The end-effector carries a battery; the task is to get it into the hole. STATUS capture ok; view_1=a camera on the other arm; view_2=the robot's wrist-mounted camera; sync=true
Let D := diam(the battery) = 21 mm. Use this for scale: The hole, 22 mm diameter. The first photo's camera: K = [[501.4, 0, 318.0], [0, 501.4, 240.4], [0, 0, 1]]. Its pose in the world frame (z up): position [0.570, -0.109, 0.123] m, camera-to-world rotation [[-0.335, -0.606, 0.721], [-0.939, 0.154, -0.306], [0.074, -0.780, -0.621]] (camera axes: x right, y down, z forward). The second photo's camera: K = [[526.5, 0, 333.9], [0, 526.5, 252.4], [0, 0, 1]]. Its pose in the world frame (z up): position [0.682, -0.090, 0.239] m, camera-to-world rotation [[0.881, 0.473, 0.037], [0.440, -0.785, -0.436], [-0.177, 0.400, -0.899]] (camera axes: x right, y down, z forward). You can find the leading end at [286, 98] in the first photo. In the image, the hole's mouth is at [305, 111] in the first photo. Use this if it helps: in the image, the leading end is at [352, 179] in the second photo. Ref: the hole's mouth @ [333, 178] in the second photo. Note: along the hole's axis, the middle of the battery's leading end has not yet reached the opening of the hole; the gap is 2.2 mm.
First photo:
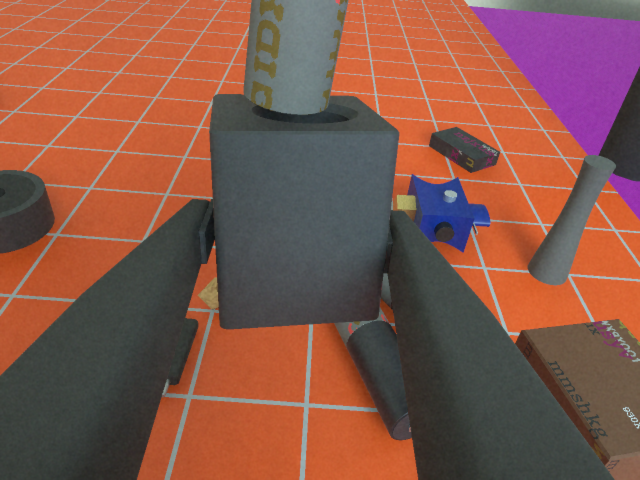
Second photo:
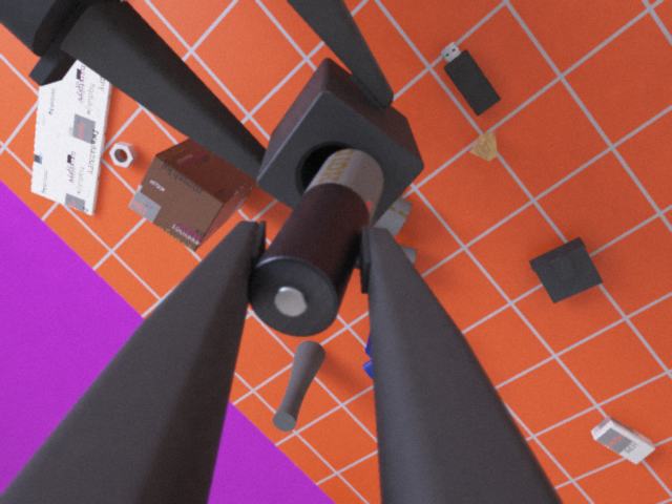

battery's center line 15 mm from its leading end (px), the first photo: [295, 35]
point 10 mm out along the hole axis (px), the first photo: [306, 67]
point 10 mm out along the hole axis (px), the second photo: [333, 191]
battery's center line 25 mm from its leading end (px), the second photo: [335, 211]
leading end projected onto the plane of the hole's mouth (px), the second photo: [351, 177]
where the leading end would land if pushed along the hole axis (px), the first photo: [286, 107]
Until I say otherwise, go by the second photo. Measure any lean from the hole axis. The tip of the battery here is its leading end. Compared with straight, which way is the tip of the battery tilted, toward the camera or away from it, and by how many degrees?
Away from the camera, 2.1°
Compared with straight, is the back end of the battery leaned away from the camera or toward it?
Toward the camera
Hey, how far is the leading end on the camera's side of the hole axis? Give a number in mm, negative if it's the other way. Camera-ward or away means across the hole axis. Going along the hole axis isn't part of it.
0.4
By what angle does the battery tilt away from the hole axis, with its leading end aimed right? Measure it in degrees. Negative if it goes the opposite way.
12.2
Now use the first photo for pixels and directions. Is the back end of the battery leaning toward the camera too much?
Yes
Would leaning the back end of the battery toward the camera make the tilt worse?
Yes
